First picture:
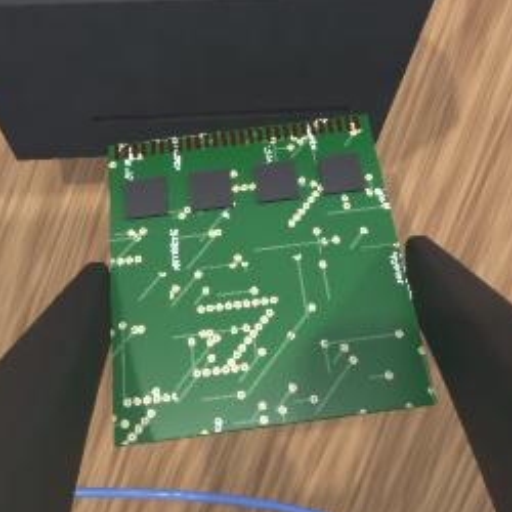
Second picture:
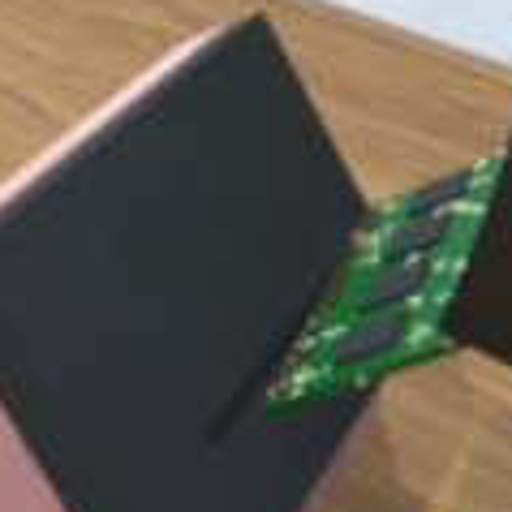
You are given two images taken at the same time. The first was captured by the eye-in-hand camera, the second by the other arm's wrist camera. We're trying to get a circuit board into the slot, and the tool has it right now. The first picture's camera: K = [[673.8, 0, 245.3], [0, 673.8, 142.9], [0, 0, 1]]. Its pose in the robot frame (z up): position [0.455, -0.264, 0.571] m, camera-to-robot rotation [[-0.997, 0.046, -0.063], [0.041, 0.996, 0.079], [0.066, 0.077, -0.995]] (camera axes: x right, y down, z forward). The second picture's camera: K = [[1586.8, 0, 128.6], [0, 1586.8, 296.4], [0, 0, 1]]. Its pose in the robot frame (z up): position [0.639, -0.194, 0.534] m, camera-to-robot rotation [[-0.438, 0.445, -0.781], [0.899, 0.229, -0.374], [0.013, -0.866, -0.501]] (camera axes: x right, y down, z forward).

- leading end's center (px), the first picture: (238, 131)
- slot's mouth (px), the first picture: (225, 114)
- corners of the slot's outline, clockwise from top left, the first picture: (93, 116), (353, 105), (351, 112), (96, 124)
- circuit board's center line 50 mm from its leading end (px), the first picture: (267, 355)
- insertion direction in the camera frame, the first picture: [-0.07, -0.87, 0.49]
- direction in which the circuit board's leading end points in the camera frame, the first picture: [-0.12, -0.86, 0.49]
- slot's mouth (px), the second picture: (292, 334)
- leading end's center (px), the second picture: (324, 300)
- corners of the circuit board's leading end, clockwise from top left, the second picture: (370, 207), (375, 215), (269, 413), (263, 403)
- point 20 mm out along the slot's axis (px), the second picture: (410, 294)
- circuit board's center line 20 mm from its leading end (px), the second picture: (446, 253)
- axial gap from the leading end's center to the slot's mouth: 6.0 mm
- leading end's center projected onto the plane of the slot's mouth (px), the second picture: (291, 312)
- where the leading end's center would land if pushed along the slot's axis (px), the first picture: (236, 108)

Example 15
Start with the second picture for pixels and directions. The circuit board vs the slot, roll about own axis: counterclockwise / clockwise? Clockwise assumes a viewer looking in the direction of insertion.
counterclockwise

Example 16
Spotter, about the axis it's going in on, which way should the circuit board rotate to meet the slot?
Clockwise

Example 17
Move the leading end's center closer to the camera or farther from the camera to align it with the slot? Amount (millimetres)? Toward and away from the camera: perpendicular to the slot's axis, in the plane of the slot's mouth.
closer, 1.7 mm

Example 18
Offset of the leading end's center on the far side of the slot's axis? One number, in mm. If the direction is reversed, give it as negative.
+1.7

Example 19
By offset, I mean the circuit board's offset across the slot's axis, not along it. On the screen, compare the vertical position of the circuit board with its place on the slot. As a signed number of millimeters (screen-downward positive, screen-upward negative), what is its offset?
-3.2 mm

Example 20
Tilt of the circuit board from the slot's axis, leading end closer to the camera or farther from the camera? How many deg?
closer, 2 degrees

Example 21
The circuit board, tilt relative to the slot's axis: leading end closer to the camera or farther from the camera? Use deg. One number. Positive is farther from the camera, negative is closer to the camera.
-2
